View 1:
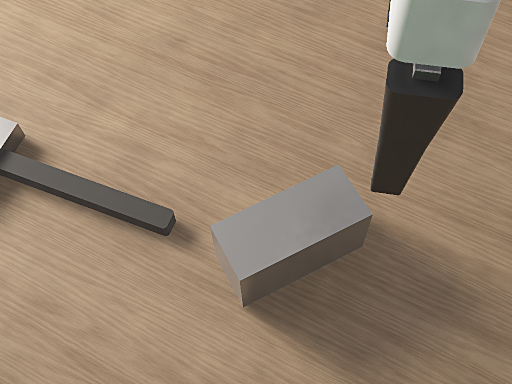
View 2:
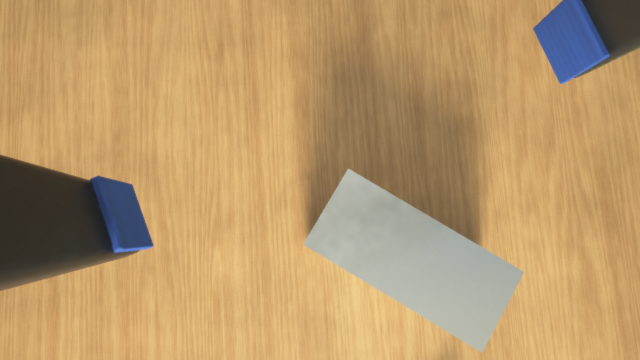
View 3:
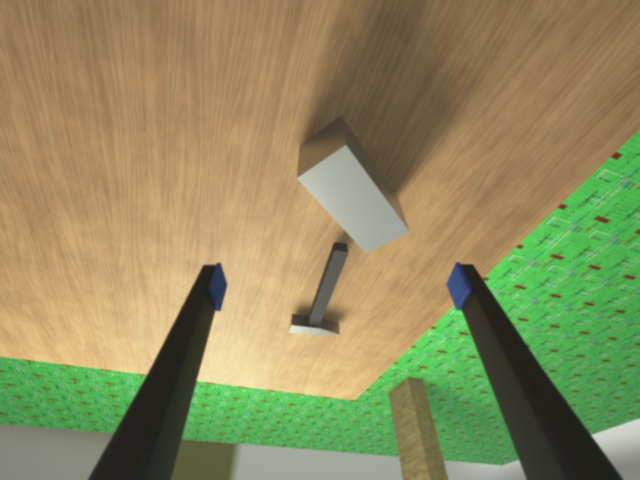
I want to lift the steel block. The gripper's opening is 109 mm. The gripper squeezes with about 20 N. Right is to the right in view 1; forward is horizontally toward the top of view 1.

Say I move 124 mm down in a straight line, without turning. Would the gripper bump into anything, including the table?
No.
